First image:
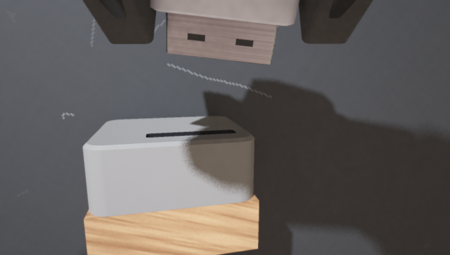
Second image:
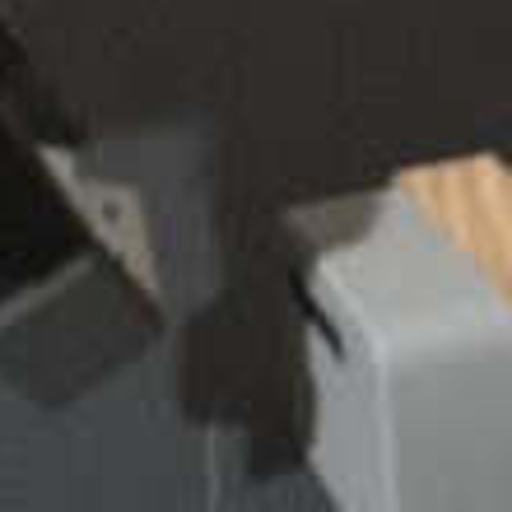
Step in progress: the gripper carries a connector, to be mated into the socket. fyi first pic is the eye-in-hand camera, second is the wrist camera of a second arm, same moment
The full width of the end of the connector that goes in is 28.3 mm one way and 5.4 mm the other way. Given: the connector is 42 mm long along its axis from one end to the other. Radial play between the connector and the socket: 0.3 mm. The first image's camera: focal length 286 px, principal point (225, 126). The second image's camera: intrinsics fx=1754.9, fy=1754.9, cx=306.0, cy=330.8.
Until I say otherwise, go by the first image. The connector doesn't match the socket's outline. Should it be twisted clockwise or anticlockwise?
anticlockwise

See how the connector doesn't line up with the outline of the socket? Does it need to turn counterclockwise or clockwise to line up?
counterclockwise

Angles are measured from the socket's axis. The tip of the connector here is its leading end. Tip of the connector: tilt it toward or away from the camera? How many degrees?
Toward, 21°

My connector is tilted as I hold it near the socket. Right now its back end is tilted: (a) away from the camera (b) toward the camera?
b

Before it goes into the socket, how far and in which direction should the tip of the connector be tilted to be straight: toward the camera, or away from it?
21° toward the camera

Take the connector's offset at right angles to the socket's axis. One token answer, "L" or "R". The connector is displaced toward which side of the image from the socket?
R

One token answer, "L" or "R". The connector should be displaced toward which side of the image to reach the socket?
L

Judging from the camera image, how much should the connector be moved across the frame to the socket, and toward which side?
8.4 mm toward the left

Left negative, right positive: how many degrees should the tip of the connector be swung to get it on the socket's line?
4°

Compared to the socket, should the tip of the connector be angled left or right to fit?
Right.

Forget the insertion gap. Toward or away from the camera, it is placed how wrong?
Too much toward the camera

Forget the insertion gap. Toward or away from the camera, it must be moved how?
Away from the camera
